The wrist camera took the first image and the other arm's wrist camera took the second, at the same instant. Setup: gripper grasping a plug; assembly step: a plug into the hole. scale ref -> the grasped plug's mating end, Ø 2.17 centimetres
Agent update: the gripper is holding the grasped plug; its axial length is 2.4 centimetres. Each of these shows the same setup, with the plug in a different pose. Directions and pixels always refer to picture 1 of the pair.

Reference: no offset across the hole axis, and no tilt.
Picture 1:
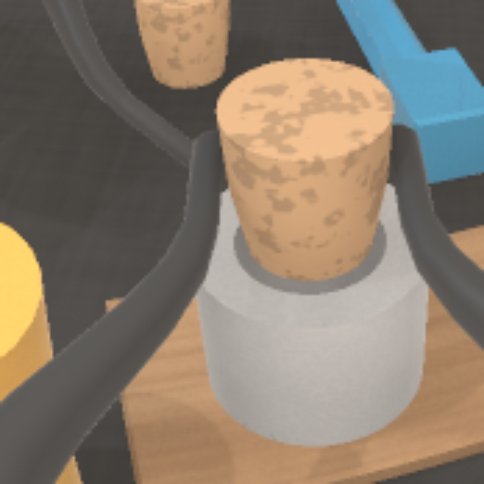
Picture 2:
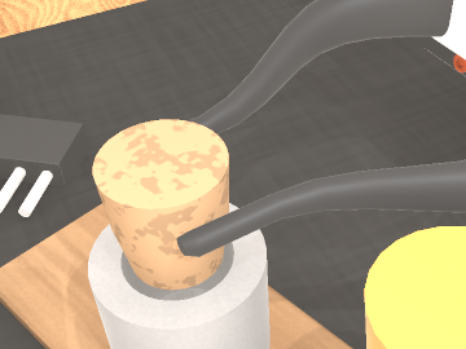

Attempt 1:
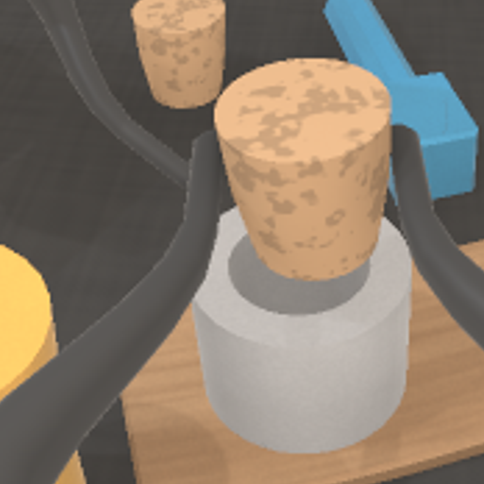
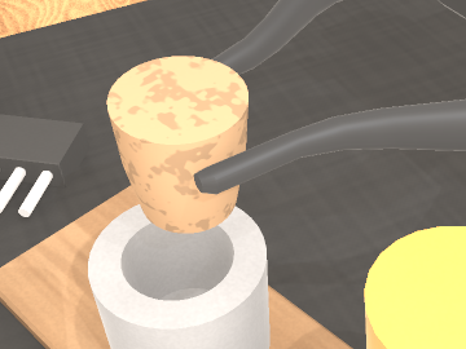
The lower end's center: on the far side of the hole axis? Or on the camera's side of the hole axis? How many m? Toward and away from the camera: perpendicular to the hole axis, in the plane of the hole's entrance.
0.0051 m to the camera's side
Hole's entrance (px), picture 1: [299, 263]

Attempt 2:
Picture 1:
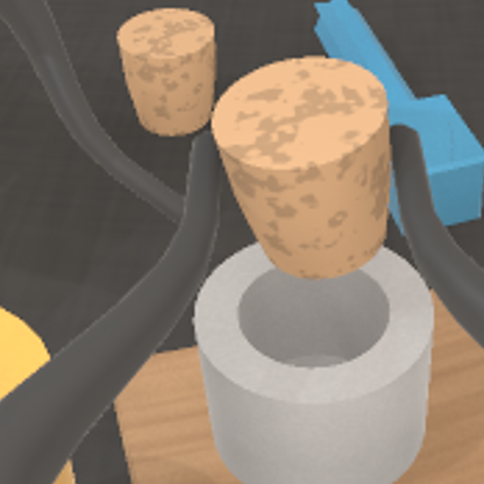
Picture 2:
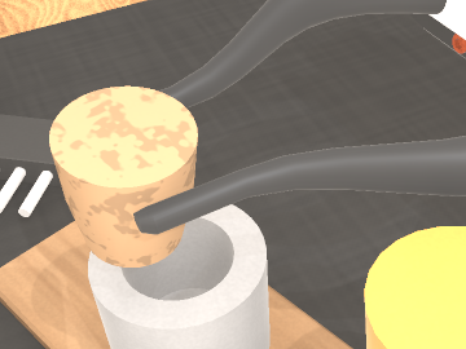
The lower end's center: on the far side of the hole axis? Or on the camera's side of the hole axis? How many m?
0.0066 m to the far side
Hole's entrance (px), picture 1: [313, 310]

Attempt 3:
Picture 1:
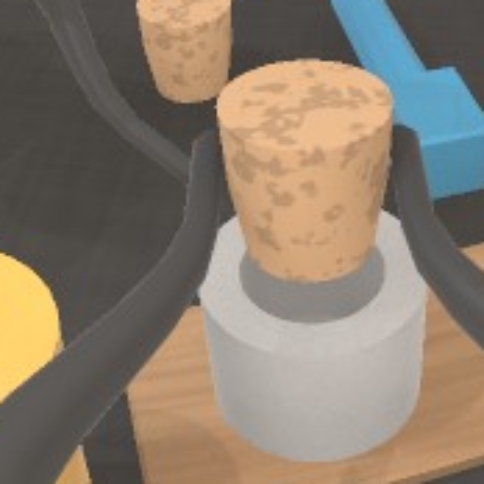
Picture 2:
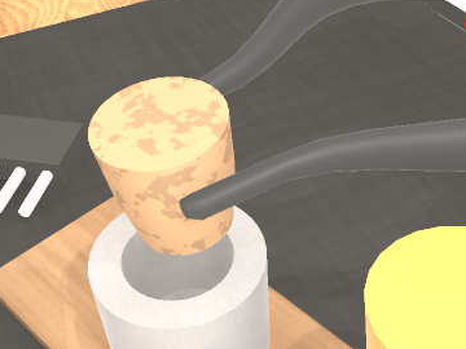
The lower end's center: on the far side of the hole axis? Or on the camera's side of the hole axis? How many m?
0.0028 m to the camera's side
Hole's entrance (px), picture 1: [312, 269]

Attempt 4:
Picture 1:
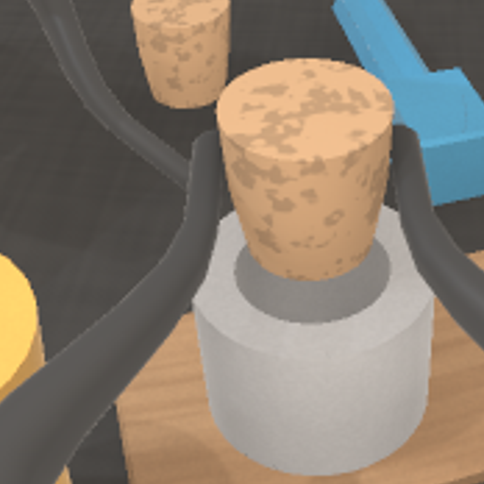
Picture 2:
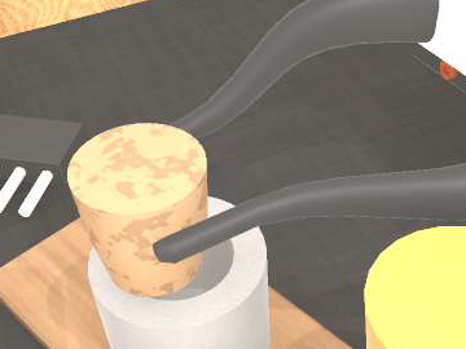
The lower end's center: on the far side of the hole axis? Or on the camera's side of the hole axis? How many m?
0.0046 m to the far side
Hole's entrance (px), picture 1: [312, 267]
